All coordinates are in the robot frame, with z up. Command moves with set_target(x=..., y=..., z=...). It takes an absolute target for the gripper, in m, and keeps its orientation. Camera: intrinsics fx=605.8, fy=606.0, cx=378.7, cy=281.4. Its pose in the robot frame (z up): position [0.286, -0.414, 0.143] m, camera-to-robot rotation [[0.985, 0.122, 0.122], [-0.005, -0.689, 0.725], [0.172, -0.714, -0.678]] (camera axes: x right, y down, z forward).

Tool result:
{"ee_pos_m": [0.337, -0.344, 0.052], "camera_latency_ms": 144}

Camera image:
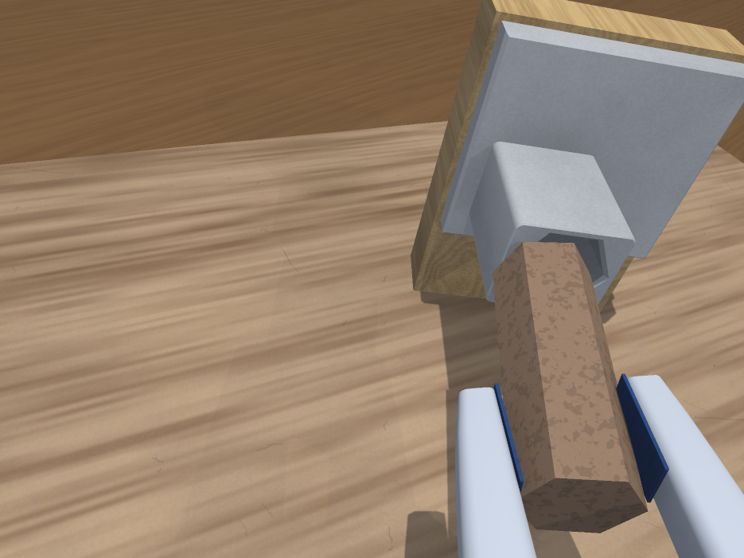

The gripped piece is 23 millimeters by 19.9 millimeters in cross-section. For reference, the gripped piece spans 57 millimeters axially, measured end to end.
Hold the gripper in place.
set_target(x=0.337, y=-0.344, z=0.052)

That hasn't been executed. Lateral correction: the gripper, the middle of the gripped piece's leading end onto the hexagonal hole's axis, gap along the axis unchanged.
set_target(x=0.341, y=-0.344, z=0.052)
